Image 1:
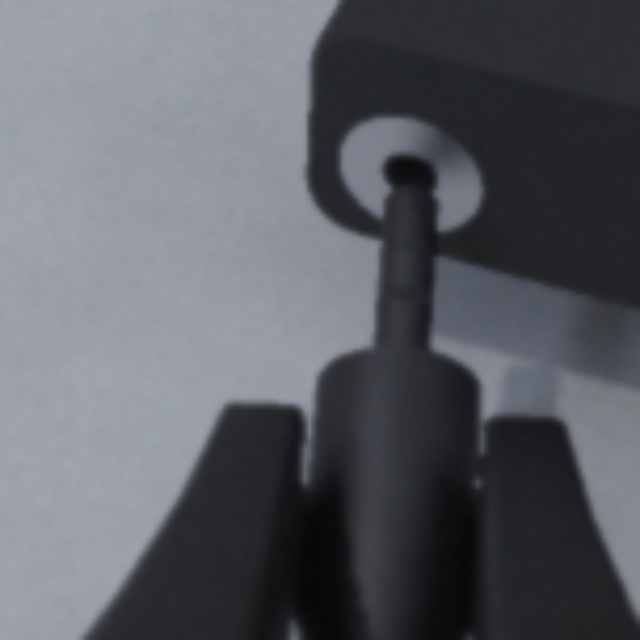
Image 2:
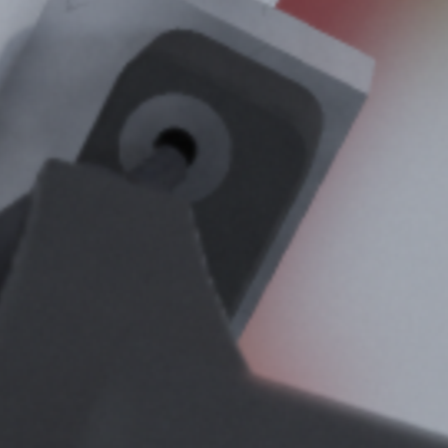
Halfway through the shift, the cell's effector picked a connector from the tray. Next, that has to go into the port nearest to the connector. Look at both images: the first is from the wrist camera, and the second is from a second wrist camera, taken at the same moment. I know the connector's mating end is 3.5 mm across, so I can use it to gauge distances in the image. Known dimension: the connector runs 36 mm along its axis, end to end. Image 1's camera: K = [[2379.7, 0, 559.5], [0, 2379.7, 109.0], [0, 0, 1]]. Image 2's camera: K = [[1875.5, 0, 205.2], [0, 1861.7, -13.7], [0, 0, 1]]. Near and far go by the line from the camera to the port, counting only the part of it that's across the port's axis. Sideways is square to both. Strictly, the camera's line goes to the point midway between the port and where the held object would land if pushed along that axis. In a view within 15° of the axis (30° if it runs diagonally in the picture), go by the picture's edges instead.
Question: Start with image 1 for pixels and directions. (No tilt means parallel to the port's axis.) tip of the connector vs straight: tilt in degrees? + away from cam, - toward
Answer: -7°

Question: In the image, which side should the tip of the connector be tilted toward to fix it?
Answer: Right

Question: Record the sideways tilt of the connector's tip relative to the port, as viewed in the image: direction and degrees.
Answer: Left, 18°

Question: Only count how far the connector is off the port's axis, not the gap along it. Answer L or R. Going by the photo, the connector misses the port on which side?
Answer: R

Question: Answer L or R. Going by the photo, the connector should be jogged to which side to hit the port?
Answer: L
